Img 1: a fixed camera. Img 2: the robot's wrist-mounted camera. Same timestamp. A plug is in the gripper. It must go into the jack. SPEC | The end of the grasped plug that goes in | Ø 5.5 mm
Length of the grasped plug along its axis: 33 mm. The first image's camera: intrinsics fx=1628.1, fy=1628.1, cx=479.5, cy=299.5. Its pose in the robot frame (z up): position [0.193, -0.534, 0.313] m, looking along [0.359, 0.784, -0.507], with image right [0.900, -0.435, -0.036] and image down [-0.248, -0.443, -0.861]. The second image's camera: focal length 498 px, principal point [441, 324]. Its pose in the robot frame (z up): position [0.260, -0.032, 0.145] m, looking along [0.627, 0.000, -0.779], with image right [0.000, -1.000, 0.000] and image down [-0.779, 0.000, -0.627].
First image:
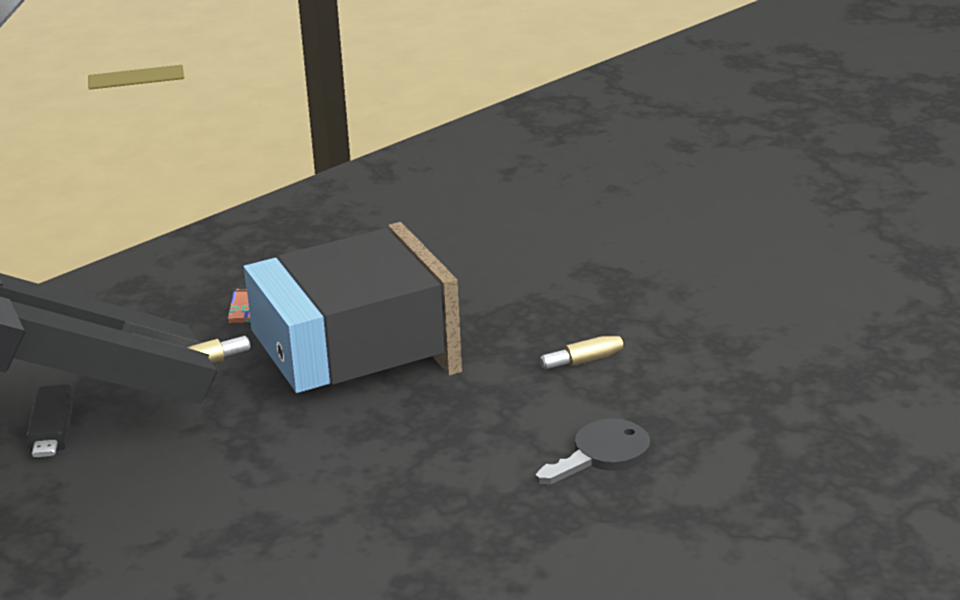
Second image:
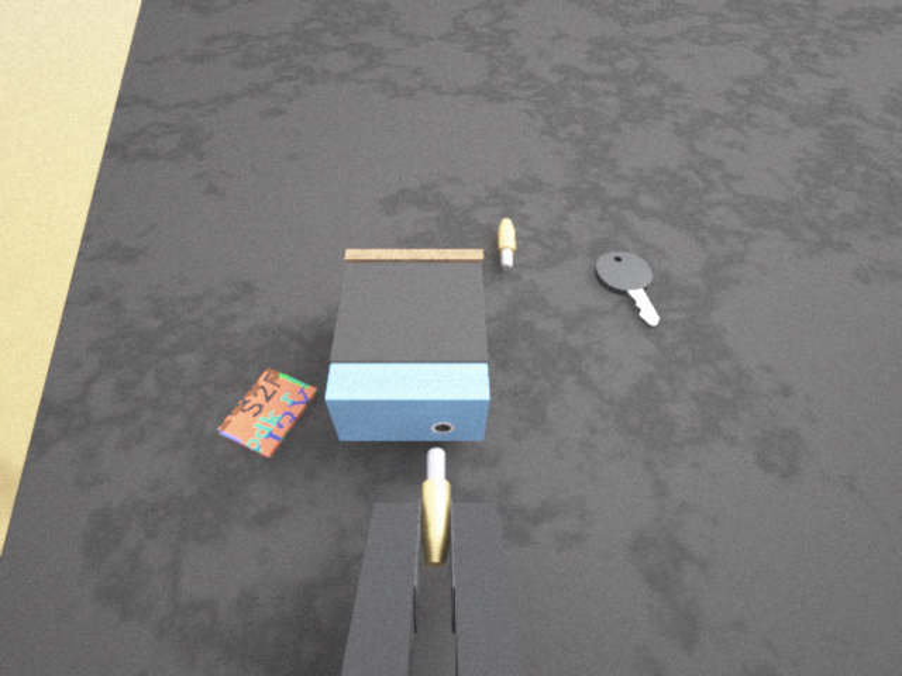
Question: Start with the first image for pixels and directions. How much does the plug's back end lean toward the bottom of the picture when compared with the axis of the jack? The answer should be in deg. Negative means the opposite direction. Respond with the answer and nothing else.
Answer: 0

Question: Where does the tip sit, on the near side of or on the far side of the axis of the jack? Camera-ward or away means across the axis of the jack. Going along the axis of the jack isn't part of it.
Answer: Near side

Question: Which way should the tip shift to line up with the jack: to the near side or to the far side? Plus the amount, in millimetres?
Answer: 1.6 mm to the far side

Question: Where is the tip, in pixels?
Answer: [248, 342]

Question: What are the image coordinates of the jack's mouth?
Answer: [280, 351]

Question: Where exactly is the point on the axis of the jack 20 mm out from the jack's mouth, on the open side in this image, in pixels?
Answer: [229, 365]

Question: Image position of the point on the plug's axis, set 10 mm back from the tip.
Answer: [222, 349]

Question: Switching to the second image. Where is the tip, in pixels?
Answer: [436, 450]

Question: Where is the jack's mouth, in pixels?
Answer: [442, 427]

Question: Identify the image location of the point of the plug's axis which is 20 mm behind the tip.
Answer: [435, 515]

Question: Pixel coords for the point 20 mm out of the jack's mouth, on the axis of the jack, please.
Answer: [442, 485]

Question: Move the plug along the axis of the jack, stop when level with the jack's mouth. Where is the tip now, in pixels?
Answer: [436, 419]

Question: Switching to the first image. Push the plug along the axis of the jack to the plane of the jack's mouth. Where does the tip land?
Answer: [276, 334]

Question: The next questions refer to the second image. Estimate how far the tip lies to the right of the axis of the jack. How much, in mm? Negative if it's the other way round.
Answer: -2.1

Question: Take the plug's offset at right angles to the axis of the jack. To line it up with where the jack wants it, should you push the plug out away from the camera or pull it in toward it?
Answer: Push out

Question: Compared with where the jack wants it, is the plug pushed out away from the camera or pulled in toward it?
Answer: Pulled in
